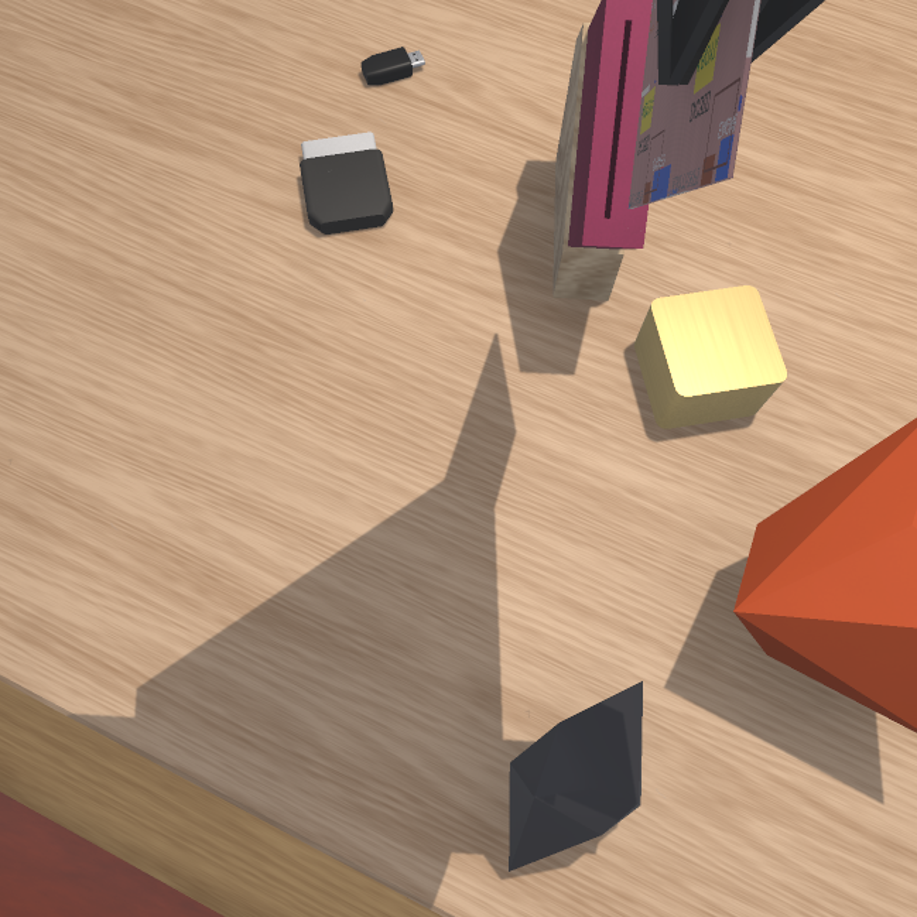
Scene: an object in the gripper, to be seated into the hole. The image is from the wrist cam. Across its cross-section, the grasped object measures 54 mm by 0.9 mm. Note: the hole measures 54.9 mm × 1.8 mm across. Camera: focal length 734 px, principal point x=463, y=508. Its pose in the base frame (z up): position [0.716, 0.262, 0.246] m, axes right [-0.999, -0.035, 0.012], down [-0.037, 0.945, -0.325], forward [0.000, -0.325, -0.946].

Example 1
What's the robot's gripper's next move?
It's lined up and straight, so slide it straight in.
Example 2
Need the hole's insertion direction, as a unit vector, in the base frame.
[-0.01, -0.62, -0.79]
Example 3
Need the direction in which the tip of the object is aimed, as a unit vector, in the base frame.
[-0.01, -0.62, -0.79]
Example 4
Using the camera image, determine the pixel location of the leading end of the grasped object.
x=642, y=97
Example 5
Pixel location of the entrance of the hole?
x=617, y=123
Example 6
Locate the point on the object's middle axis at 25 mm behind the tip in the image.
x=665, y=75
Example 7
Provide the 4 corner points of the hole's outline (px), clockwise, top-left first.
x=625, y=22, x=631, y=22, x=610, y=217, x=604, y=216
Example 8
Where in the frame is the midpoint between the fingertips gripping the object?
x=691, y=57
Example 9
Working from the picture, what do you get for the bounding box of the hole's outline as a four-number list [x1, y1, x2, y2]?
[604, 22, 631, 217]
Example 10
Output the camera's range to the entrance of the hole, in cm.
26.1 cm
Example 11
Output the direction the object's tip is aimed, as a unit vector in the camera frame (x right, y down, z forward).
[0.02, -0.33, 0.94]
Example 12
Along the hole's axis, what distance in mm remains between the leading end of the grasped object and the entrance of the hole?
Unclear when looking along the axis: roughly 26 to 53 mm. A side view would help.
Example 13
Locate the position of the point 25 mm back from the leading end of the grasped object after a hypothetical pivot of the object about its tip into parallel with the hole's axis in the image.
x=665, y=75
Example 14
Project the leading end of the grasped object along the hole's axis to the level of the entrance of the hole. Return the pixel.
x=617, y=122
